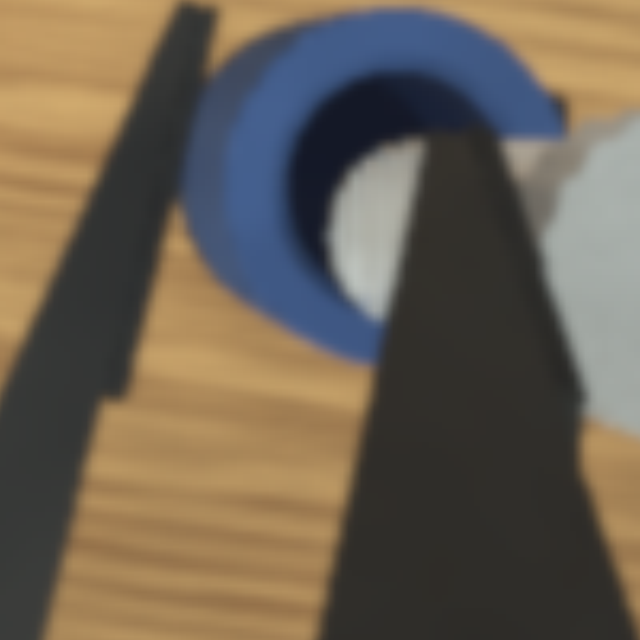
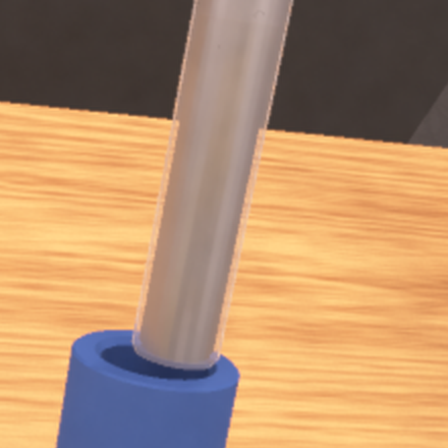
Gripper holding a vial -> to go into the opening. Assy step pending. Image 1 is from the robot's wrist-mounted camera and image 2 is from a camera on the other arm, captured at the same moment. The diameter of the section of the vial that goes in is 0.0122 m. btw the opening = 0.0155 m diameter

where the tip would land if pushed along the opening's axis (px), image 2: (172, 365)
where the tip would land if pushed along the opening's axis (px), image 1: (415, 234)
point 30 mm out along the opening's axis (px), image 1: (466, 197)

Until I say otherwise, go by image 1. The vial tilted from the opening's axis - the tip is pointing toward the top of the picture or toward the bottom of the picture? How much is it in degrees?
1° down

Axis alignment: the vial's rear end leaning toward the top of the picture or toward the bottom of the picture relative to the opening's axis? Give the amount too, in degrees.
1° up
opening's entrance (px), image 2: (155, 357)
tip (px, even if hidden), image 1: (418, 235)
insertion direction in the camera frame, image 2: [-0.13, 0.95, 0.29]
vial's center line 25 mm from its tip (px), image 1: (483, 244)
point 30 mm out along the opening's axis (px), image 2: (193, 148)

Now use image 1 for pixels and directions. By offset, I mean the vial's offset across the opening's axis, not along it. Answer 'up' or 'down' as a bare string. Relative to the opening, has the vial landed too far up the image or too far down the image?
down

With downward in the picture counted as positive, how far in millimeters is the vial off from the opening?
+3.2 mm
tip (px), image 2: (173, 355)

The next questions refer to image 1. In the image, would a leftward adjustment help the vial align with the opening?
Yes

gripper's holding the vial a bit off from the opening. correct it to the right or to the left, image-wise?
to the left
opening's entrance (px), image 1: (400, 185)
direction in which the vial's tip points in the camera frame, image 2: [-0.15, 0.95, 0.27]
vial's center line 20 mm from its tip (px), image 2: (201, 215)
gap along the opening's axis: 1.5 mm

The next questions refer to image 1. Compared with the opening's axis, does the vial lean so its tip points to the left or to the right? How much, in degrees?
1° left
